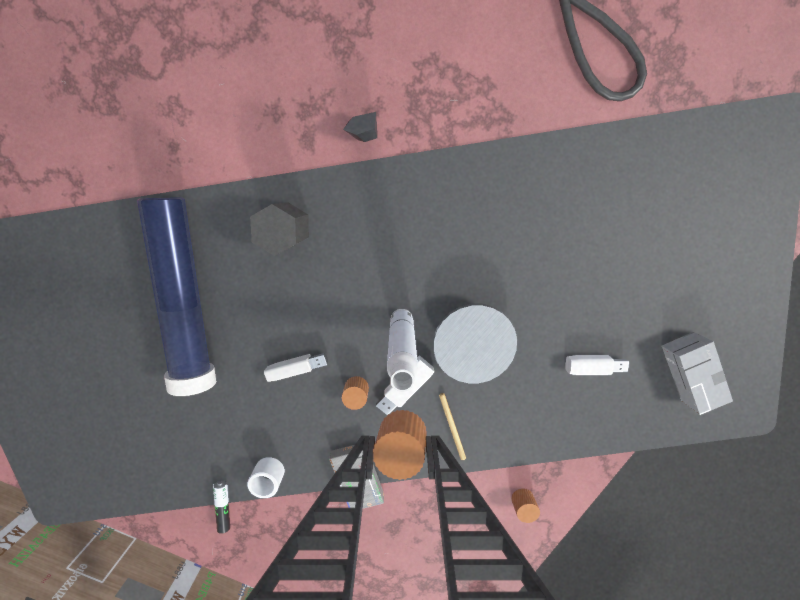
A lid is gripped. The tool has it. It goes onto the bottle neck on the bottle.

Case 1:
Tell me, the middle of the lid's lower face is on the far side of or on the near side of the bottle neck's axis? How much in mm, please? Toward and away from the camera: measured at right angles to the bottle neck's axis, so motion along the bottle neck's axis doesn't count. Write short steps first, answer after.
Leading end at (403,431), bottle neck at (402,381)
Gap along the axis ≈ 45.0 mm
Pushed straight on, it lands at (402,381)
Its miss has a component of 0.0 px to the near side
Scale that way ≈ 1.85 px/mm
Offset = 0.0 / 1.85 = 0.0 mm
=> 0.0 mm
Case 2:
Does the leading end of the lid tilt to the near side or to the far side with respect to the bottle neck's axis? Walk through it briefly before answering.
Leading end at (403,431)
10 mm back along its center line: (400,444)
If it were straight, that would be at (403,446)
The difference has a component of 1.9 px to the near side
At about 2.37 px/mm, that's 1.9 / 2.37 = 0.8 mm
Its tail end leans asin(0.8 / 10) = 5° that way, so its leading end points to the far side
=> far side
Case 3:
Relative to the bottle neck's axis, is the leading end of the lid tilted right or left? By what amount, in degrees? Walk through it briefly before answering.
Leading end at (403,431)
10 mm back along its center line: (400,444)
If it were straight, that would be at (403,446)
The difference has a component of 2.6 px left
At about 2.72 px/mm, that's 2.6 / 2.72 = 1.0 mm
Its tail end leans asin(1.0 / 10) = 6° that way, so its leading end points right
=> right, 6 degrees
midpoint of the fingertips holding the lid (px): (400,440)
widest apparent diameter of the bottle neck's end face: 24 px
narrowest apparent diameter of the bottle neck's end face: 22 px
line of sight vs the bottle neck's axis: 26 degrees
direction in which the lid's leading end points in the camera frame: [0.10, -0.19, 0.98]
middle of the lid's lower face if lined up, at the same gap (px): (403,431)
